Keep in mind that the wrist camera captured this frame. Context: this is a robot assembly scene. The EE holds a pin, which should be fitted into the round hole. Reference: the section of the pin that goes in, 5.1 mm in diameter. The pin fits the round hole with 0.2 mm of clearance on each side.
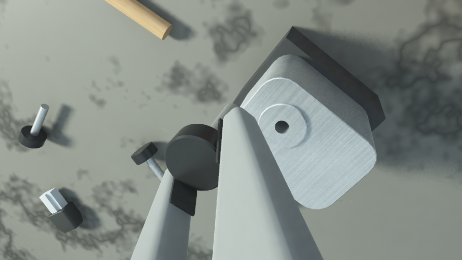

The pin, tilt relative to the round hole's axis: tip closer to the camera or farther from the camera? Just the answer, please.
closer
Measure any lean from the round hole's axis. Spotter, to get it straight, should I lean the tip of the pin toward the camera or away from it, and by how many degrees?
Away from the camera, 7°
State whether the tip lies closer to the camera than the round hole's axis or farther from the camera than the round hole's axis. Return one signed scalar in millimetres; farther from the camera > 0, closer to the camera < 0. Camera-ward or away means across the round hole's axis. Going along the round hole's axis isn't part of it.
-10.0
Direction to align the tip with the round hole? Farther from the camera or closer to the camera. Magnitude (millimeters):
farther, 10.0 mm
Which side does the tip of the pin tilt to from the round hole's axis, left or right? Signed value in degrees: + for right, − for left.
3
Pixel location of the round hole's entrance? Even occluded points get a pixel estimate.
(281, 127)
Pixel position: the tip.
(232, 110)
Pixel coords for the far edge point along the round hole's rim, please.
(279, 133)
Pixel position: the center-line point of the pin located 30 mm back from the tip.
(194, 163)
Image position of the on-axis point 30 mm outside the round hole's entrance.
(271, 165)
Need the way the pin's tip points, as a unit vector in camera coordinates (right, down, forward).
[0.31, -0.47, 0.82]
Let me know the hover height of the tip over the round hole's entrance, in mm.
26.2 mm
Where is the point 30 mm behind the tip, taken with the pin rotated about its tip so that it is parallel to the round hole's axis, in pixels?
(204, 154)
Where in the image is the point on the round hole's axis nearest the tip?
(272, 159)
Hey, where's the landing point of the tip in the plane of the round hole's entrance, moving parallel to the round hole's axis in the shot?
(248, 85)
